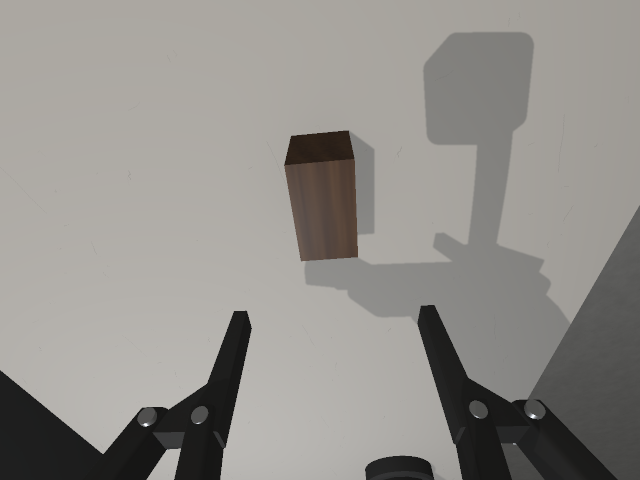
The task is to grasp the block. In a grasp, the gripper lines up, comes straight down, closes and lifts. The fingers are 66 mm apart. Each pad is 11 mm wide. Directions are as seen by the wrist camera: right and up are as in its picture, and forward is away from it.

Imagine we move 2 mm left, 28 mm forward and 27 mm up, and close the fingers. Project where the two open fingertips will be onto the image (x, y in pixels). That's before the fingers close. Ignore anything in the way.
(259, 248) and (397, 243)

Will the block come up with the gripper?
No
